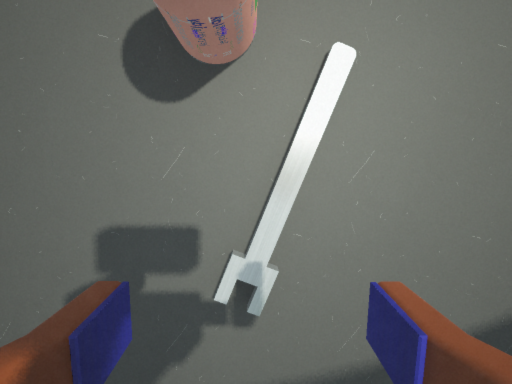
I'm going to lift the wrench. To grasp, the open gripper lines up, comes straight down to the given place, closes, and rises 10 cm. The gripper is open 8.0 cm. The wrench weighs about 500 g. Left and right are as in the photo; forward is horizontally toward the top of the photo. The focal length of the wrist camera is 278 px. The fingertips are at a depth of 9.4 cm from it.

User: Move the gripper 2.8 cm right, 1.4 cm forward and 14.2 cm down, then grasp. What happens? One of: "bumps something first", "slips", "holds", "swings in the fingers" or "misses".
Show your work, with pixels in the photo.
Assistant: Open fingertips: [236, 198] and [331, 198]
Their height above the table: 1.6 cm
Way in: clear.
Between the pads: nothing. They close 0.4 cm short of it.
Answer: misses

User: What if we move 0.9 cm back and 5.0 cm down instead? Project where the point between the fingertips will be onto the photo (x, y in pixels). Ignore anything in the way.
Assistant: [250, 272]

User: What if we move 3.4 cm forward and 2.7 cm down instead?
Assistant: [250, 197]

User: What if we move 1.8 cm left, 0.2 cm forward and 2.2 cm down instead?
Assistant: [207, 276]

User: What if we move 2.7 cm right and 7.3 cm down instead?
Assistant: [295, 241]
